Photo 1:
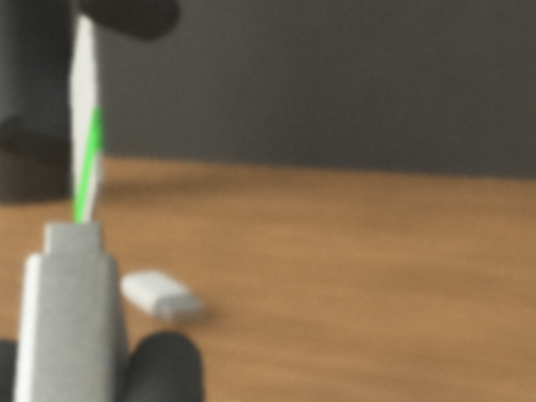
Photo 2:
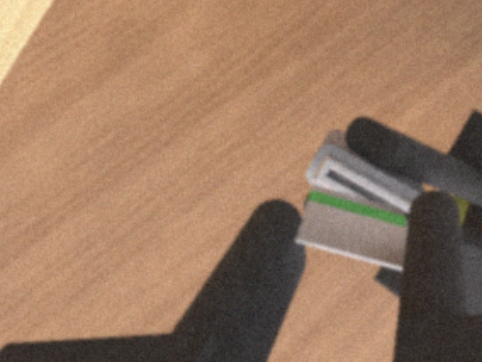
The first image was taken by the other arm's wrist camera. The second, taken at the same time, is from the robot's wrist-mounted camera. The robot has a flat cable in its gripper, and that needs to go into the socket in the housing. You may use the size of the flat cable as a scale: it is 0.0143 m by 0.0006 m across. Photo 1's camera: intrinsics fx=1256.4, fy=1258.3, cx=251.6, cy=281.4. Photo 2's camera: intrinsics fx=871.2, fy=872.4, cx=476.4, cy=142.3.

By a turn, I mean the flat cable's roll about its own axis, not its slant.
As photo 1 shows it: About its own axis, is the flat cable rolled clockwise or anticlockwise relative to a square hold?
Anticlockwise
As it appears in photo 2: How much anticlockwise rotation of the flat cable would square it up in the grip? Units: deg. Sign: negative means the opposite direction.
21
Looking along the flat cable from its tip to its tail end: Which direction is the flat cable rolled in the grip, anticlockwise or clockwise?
Anticlockwise
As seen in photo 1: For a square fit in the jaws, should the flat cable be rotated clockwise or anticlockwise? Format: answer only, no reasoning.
Clockwise
